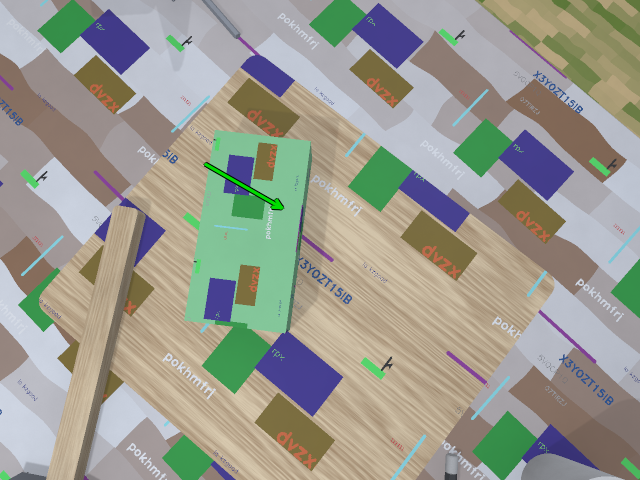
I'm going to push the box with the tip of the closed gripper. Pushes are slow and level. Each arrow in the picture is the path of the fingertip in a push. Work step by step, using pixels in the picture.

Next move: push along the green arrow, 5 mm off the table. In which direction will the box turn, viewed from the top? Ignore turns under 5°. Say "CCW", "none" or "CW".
Center of mass: (253, 233)
Path: (205, 164) to (281, 207)
Looking along the push, its line passes 34 mm left of the center of mass.
Pushing on the left turns it clockwise.
Answer: CW
